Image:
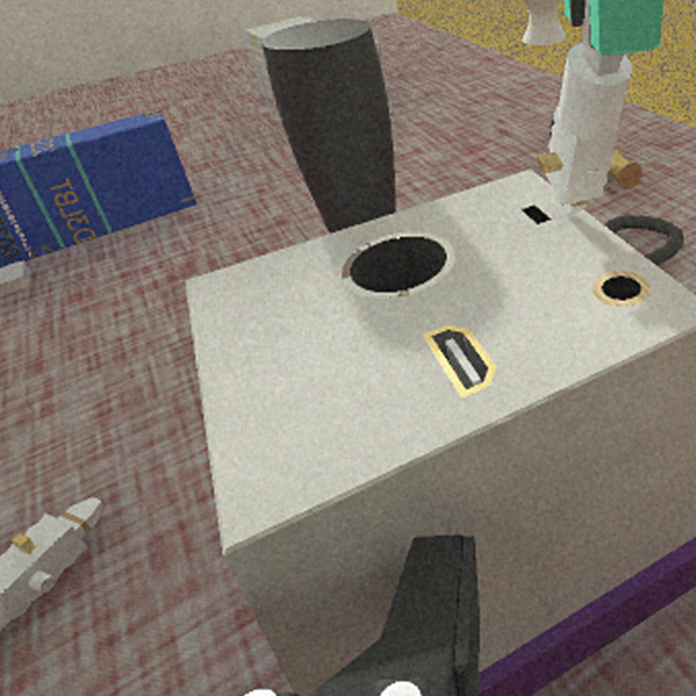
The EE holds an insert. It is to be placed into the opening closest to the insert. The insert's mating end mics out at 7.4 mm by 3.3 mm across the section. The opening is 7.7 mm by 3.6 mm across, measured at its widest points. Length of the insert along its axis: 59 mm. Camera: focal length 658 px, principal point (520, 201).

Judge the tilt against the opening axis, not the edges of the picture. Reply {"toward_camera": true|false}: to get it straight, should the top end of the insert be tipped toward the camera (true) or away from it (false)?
{"toward_camera": false}
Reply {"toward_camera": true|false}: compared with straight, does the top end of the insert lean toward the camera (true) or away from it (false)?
{"toward_camera": true}
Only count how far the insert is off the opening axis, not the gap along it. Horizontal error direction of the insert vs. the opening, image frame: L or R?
R
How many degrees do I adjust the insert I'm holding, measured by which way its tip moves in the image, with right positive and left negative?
9.4°
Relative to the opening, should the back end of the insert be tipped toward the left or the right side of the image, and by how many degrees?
Toward the left side, 9.4 degrees
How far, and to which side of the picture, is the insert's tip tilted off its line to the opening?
9.4° to the left
